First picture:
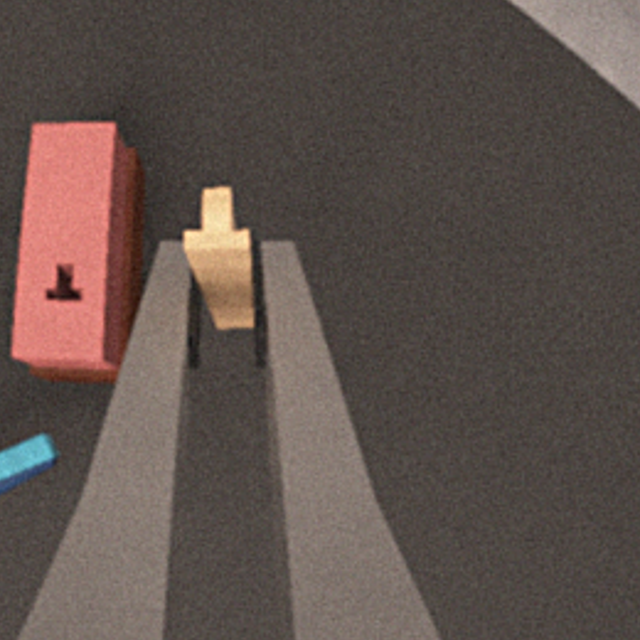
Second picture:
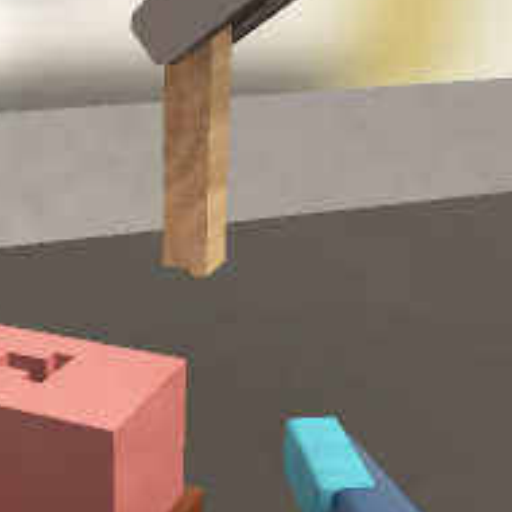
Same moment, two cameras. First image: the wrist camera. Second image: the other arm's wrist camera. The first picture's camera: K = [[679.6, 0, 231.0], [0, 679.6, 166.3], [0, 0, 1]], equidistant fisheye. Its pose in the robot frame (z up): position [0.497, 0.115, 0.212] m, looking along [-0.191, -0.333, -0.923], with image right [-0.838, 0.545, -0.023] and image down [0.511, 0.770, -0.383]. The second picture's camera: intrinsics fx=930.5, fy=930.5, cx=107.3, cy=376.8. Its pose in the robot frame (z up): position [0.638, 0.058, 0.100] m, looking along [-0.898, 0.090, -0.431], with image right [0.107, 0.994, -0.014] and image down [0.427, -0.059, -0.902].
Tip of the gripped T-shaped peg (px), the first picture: (236, 309)
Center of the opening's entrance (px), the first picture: (64, 282)
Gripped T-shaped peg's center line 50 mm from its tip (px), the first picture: (225, 257)
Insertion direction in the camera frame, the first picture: [0.02, 0.38, 0.92]
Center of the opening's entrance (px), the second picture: (28, 363)
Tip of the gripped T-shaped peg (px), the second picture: (191, 265)
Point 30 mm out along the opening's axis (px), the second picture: (16, 153)
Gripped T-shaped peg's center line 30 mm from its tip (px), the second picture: (194, 91)
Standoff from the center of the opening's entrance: 2.2 mm
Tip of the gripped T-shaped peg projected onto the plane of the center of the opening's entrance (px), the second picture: (190, 276)
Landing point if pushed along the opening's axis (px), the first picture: (236, 311)
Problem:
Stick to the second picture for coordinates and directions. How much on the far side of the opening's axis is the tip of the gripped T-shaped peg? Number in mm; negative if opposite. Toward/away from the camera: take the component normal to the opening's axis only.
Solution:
36.4
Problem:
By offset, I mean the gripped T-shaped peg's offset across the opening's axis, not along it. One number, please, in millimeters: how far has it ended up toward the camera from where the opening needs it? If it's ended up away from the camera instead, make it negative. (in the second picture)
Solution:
-36.4 mm
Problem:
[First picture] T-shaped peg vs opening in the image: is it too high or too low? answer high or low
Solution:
low
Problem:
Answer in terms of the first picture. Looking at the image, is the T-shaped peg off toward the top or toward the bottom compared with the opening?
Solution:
It's off toward the bottom of the image.
